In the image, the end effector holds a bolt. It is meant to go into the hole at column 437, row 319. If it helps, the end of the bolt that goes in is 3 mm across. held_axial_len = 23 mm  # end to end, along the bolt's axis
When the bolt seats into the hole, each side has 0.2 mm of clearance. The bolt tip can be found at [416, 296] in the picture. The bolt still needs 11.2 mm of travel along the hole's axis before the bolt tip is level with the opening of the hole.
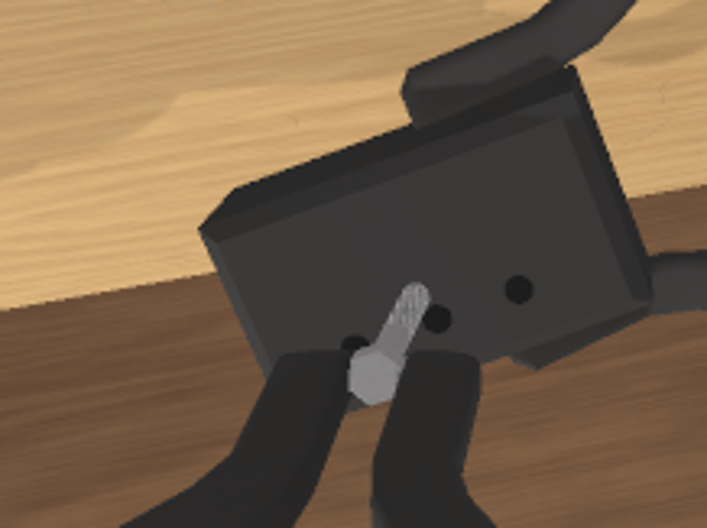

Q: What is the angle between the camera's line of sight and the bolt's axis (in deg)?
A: 20.7°
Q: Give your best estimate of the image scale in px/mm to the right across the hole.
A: 8.9
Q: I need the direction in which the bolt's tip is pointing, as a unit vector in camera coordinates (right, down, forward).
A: [0.01, -0.21, 0.98]
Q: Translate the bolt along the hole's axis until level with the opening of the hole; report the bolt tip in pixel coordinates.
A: [427, 263]
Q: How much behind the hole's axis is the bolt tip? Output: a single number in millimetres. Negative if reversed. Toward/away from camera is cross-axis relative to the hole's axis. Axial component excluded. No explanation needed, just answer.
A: -6
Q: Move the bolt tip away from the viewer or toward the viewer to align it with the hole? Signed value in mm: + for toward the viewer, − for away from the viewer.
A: -6
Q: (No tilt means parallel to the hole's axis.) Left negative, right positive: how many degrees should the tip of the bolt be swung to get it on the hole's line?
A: -2.7°
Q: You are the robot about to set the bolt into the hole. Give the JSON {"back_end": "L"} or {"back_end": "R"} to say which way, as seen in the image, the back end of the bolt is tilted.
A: {"back_end": "L"}
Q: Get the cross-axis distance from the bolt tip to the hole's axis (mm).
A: 7 mm
